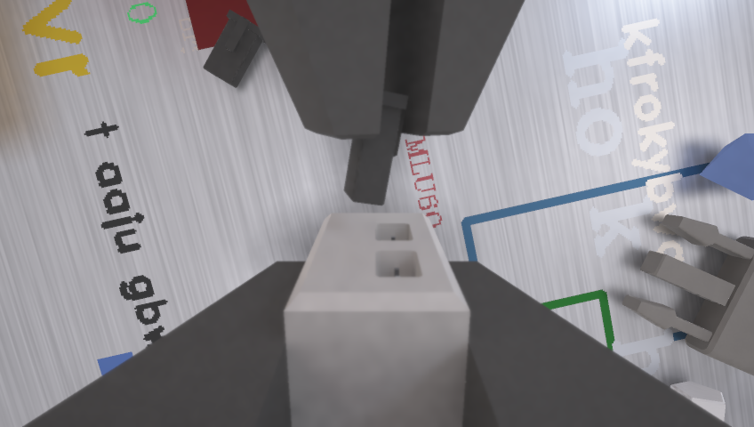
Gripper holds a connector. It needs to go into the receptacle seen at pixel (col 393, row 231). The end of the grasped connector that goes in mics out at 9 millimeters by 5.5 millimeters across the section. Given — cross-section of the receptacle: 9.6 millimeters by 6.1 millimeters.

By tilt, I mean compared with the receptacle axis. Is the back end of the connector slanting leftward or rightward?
It slants rightward.

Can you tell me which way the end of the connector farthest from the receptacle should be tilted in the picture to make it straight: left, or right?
Left

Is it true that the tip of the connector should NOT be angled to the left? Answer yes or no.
yes

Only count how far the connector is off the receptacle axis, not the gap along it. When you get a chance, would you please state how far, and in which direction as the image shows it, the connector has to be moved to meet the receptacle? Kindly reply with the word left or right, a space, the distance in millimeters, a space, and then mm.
right 5.3 mm

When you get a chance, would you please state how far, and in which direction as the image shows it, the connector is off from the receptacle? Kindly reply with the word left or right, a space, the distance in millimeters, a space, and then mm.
left 5.3 mm

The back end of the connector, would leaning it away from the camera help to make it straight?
No
